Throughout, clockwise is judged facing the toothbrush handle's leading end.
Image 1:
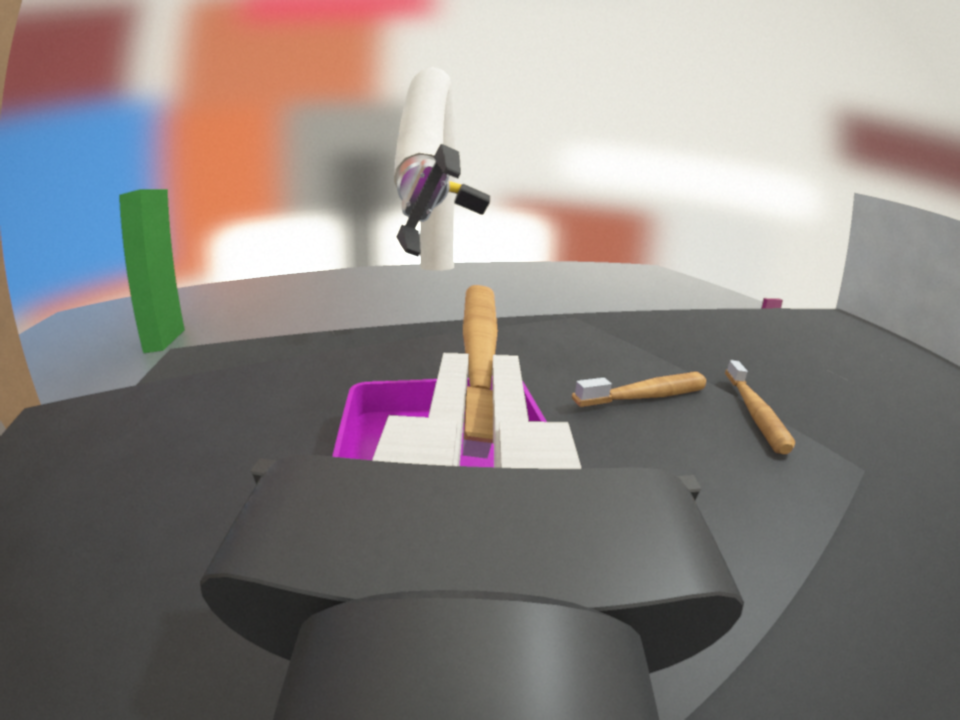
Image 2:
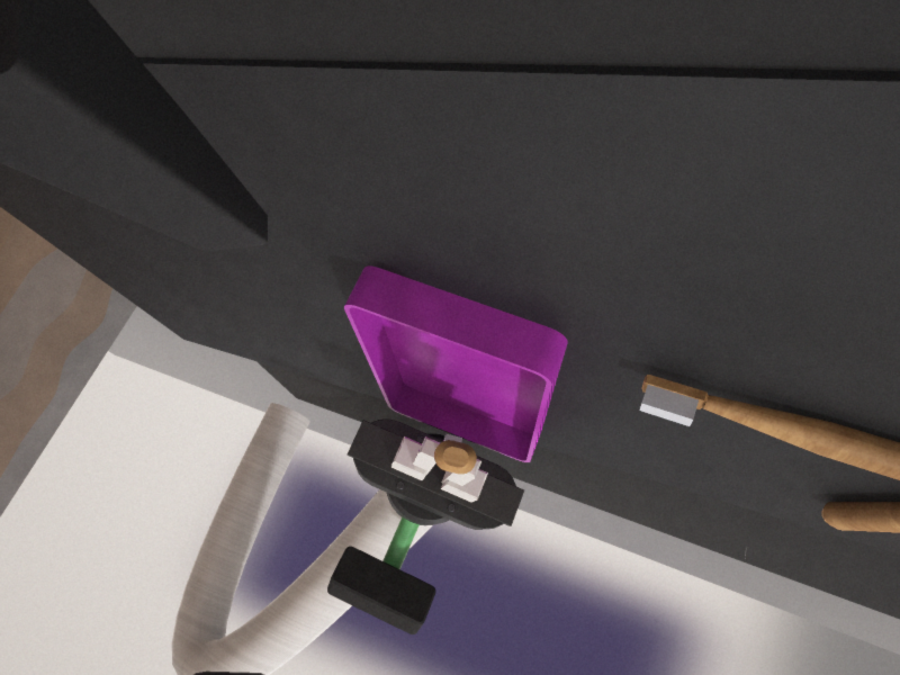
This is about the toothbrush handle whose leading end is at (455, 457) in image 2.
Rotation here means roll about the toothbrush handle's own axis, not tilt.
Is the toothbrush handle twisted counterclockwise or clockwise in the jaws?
counterclockwise
